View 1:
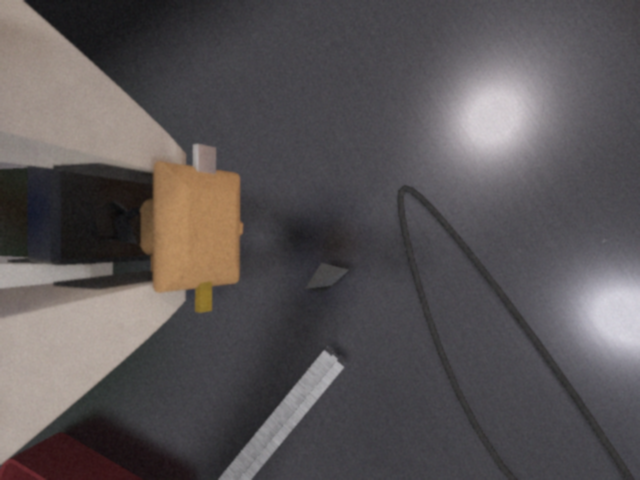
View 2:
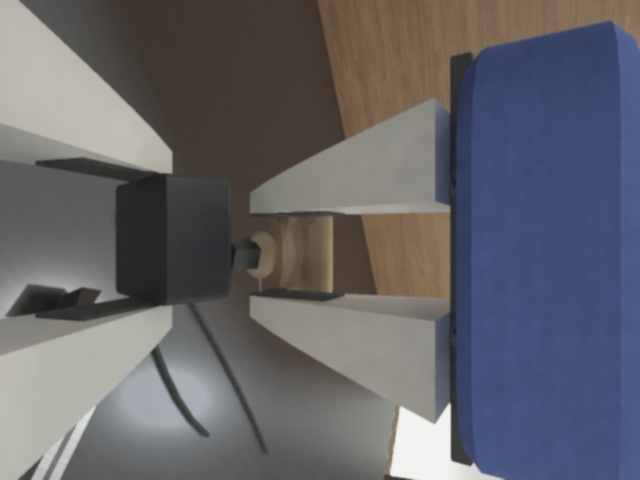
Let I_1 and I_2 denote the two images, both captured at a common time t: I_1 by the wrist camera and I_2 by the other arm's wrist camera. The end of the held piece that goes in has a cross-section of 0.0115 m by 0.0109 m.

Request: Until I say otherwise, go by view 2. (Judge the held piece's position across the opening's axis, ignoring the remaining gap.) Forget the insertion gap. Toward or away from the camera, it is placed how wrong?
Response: Too far away from the camera

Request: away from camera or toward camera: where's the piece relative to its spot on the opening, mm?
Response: away from camera, 0.8 mm

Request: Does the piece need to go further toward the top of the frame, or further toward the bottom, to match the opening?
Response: Further toward the top

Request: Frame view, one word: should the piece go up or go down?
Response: up

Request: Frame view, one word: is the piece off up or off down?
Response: down
